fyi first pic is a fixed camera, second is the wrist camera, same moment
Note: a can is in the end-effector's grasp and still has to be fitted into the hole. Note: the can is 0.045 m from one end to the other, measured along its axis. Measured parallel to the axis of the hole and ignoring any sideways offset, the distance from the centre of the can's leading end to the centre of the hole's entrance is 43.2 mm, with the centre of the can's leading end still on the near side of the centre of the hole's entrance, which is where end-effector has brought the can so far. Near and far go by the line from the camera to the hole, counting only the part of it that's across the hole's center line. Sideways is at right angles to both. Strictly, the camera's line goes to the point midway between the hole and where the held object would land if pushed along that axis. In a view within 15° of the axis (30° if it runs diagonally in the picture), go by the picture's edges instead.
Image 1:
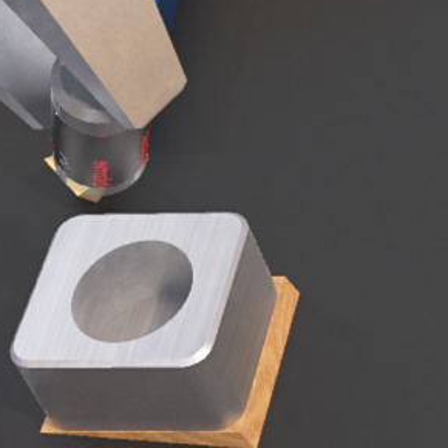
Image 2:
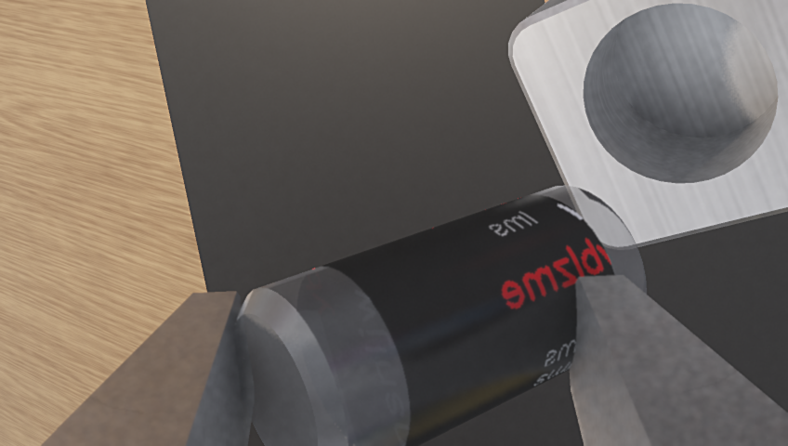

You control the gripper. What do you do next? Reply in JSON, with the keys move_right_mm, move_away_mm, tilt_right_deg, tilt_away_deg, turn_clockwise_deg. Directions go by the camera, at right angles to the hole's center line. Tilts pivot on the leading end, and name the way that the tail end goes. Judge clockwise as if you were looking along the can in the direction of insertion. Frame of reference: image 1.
{"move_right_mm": -7.6, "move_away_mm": -1.6, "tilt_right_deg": -10, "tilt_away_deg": 26, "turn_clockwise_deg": 0}
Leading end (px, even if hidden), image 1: [100, 155]
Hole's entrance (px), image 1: [132, 290]
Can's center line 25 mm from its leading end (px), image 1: [101, 111]
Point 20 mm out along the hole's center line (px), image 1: [105, 239]
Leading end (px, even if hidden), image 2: [589, 262]
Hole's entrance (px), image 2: [675, 97]
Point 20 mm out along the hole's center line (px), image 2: [649, 142]
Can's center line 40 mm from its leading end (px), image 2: [317, 376]
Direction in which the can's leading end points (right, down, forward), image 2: [0.81, -0.26, 0.53]
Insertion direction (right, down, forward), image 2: [0.44, -0.43, 0.79]
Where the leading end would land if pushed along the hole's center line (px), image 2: [658, 139]
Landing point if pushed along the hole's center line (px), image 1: [159, 270]
